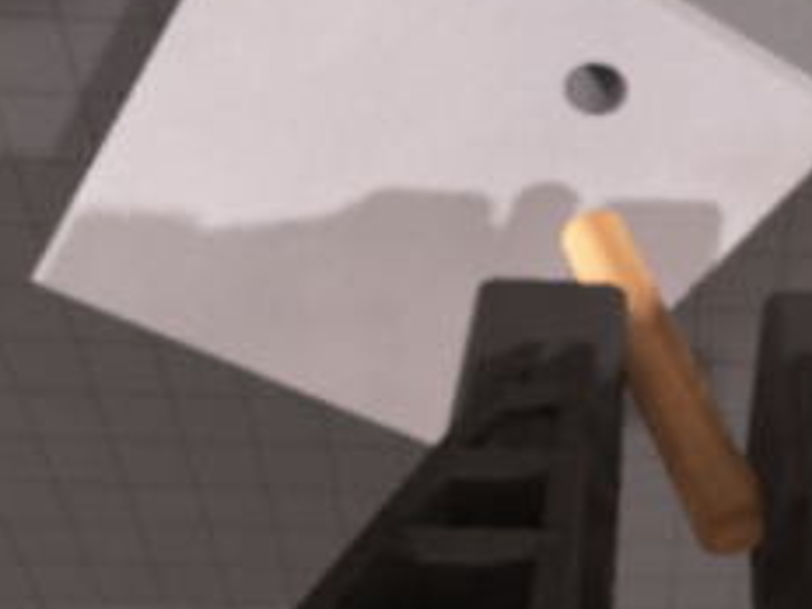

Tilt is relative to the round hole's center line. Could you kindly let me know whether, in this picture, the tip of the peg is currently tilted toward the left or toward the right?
The tip is tilted toward the left.

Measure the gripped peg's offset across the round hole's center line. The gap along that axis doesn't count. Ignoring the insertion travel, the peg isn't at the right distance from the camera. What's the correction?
Bring it closer to the camera.

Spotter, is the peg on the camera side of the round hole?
No

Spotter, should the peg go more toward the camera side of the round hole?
Yes
